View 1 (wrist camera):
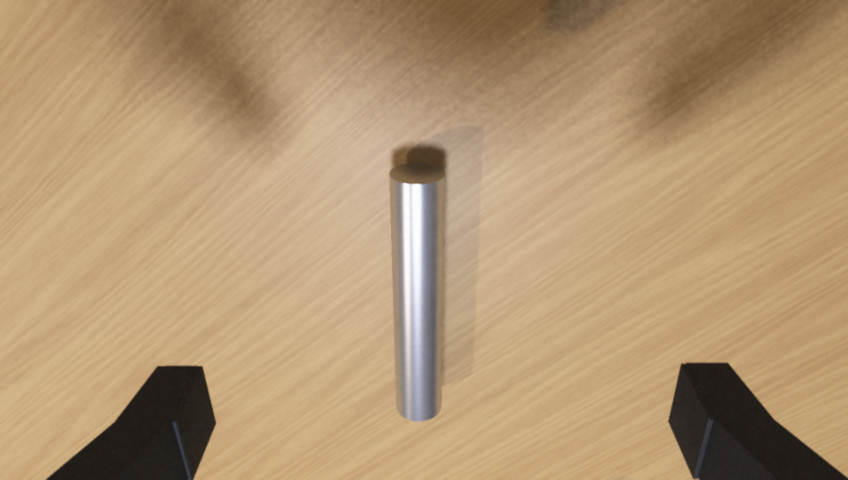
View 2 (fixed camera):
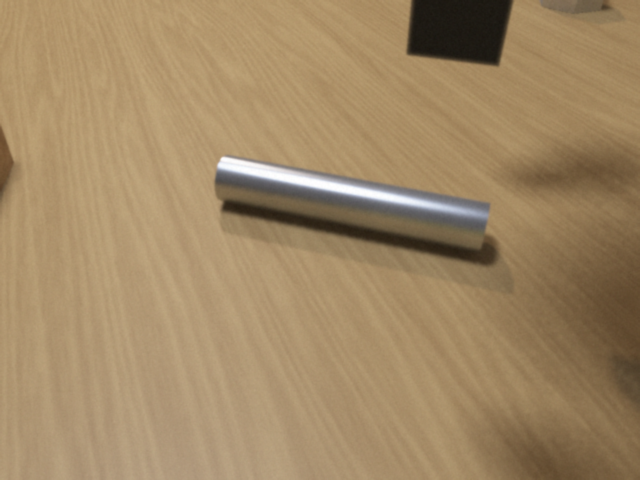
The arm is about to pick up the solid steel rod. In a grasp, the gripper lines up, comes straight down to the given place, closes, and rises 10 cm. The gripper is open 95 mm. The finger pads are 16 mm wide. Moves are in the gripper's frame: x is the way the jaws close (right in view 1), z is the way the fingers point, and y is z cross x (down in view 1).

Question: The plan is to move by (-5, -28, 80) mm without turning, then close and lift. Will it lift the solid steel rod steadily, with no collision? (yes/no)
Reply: no
